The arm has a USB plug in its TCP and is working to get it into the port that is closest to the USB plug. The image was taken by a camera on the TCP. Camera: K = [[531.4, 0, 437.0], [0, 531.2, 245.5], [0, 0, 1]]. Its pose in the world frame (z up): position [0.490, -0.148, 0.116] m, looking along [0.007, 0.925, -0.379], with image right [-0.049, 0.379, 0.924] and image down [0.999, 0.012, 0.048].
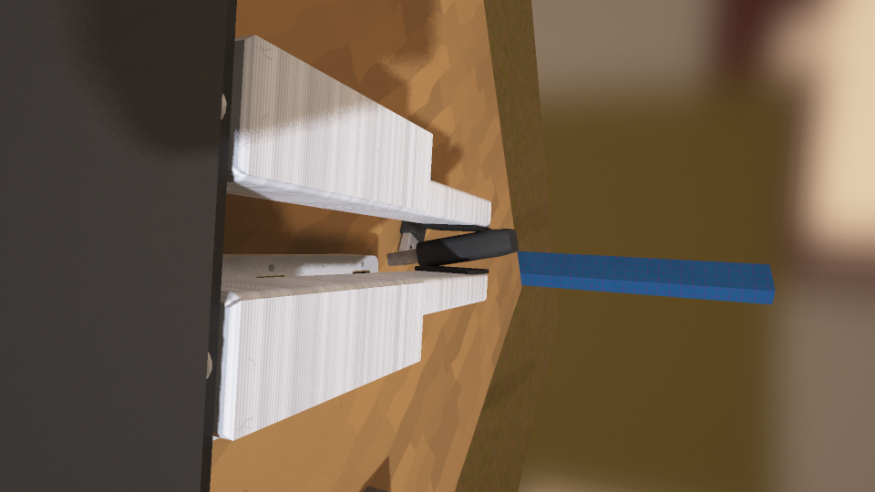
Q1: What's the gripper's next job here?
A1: Tilt the USB plug's tail end 12° toward the bottom of the picture, pivoting on its leading end. Move the USB plug 7.8 mm toward the bottom of the picture and 0.7 mm further from the camera. Then push it straight in.
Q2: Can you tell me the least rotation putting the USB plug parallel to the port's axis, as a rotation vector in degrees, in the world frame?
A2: [2, 12, 0]
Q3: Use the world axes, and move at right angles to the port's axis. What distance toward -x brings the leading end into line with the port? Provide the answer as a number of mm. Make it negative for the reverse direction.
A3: -7.8
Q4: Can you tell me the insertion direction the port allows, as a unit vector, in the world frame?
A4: [0.00, 0.00, -1.00]
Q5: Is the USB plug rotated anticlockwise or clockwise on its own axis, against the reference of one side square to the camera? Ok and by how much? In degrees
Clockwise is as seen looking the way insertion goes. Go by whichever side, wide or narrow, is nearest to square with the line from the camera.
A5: Clockwise, 4°
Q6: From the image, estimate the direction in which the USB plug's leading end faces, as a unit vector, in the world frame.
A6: [0.20, -0.03, -0.98]
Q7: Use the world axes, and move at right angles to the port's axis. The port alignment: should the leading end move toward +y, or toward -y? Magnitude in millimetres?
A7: +y, 0.2 mm
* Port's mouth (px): (361, 278)
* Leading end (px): (394, 259)
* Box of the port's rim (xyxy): [352, 271, 369, 285]
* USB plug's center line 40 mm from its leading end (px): (498, 242)
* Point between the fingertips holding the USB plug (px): (462, 249)
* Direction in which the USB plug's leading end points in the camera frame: [-0.93, 0.16, 0.34]
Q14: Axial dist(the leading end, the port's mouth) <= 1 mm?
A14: No
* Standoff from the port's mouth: 13.9 mm
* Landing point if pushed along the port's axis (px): (361, 257)
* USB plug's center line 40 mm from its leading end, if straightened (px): (498, 266)
